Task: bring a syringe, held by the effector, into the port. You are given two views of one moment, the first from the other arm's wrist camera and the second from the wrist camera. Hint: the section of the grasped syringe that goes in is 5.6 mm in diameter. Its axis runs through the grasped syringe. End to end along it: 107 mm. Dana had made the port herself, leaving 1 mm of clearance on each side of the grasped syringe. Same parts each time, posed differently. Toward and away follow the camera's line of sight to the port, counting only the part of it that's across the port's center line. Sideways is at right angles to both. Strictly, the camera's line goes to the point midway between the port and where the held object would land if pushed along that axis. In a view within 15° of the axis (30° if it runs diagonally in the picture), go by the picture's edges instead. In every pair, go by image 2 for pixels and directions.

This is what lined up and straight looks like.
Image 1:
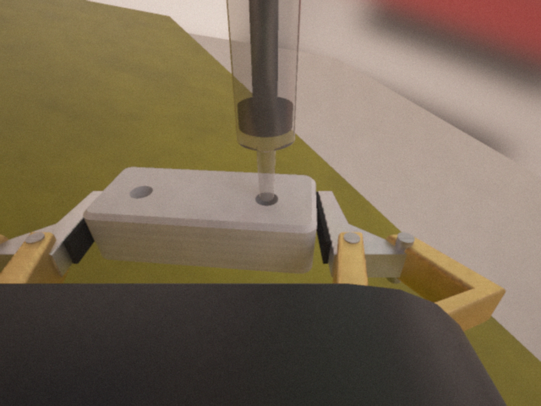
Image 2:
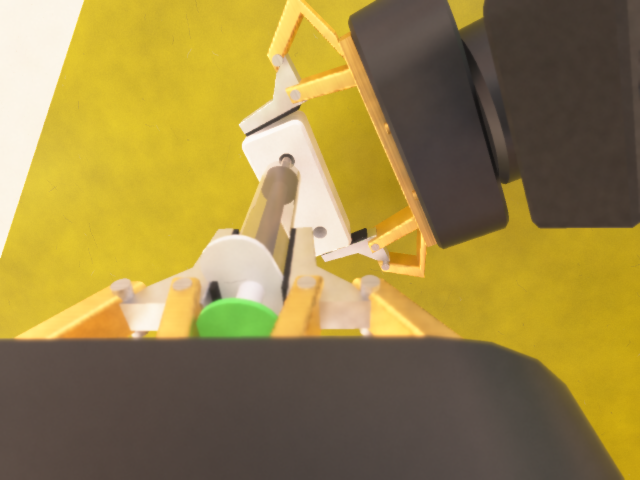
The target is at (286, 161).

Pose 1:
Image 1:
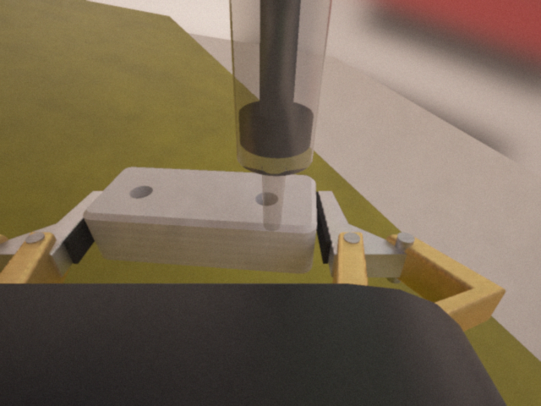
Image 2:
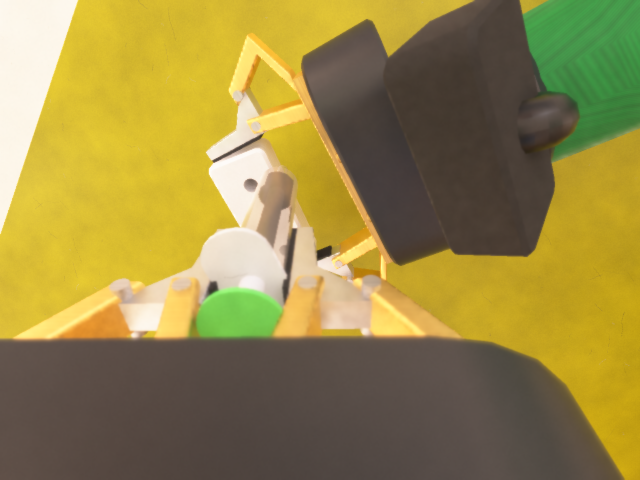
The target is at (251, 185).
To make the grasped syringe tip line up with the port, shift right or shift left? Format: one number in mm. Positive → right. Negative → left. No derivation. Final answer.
-11.8

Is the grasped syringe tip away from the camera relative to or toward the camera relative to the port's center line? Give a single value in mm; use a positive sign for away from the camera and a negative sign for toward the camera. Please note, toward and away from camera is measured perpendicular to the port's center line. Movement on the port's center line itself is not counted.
-16.6

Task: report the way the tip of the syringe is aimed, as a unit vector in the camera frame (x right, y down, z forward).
[0.00, -0.49, 0.87]
